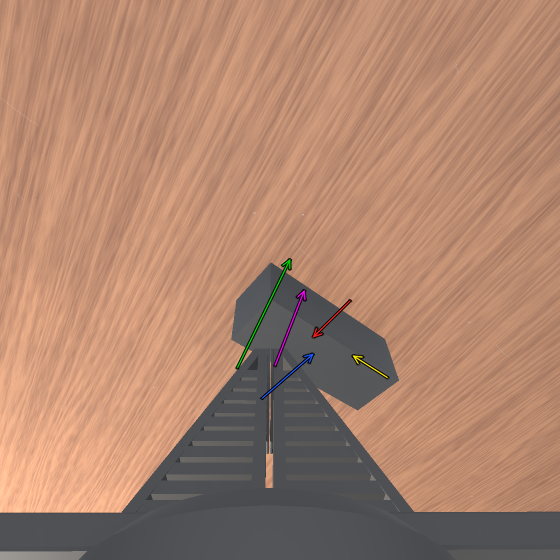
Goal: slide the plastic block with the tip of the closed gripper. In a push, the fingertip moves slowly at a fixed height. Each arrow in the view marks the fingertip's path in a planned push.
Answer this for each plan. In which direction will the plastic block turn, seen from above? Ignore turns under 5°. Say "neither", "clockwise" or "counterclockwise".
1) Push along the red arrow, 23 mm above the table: counterclockwise
